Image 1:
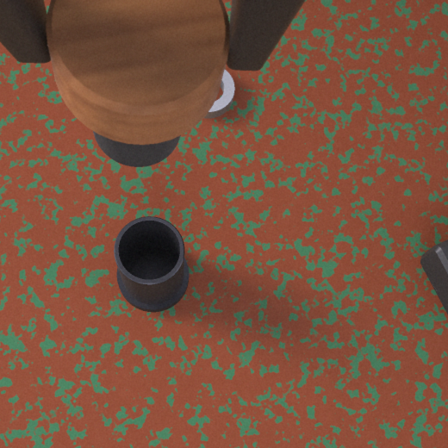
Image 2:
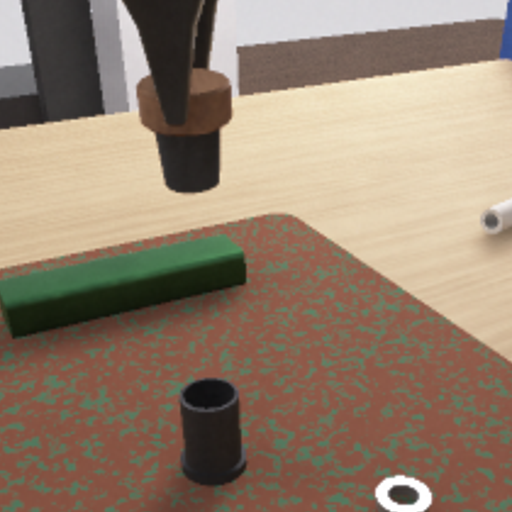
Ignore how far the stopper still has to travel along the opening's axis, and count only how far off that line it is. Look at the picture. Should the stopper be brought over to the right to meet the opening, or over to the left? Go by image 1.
left

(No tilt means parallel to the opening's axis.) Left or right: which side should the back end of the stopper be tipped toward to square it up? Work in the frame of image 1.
Left
